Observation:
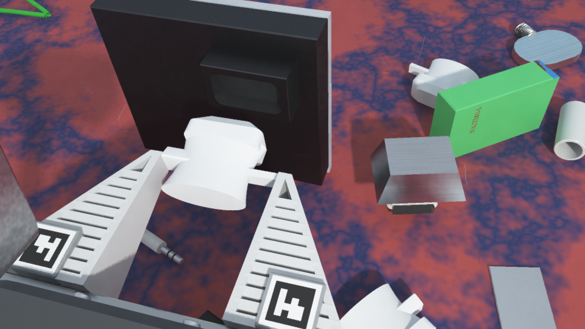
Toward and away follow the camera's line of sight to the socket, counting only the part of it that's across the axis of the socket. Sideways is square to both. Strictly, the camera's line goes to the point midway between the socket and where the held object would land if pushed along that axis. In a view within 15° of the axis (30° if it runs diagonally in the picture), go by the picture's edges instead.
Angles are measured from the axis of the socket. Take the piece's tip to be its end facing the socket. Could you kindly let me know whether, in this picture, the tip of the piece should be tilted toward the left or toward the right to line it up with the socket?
The tip should be tilted toward the right.
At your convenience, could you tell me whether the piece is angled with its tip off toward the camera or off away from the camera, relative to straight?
Toward
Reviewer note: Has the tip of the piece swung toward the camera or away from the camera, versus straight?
The tip has swung 5° toward the camera.
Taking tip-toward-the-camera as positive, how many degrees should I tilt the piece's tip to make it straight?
-5 degrees
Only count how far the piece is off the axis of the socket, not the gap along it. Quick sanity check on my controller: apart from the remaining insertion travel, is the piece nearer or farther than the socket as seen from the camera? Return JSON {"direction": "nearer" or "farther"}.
{"direction": "nearer"}
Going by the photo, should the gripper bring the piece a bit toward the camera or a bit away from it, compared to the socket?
A bit away from the camera, 6.6 mm.
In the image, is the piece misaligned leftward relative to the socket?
No
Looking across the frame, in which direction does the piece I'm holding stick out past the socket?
To the right.
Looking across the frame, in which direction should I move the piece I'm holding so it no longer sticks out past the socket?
To the left.
